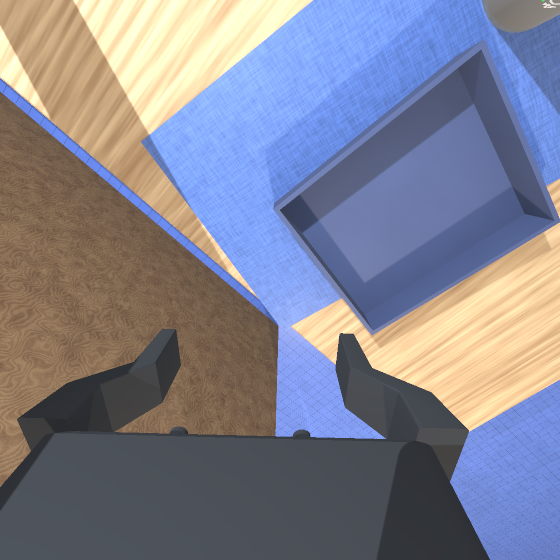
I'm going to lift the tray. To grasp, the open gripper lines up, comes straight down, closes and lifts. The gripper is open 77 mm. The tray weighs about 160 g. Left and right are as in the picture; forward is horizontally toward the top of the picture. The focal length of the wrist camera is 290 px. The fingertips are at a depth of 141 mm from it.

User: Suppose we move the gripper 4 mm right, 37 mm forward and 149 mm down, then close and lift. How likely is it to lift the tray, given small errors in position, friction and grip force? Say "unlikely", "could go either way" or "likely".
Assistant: likely

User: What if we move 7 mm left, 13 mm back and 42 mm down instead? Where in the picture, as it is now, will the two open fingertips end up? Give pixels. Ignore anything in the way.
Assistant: (191, 324) and (312, 327)

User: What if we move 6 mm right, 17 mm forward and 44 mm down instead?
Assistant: (209, 281) and (336, 284)

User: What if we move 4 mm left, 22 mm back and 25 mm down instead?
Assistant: (191, 352) and (320, 356)

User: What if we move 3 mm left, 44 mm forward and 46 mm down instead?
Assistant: (189, 236) and (323, 239)
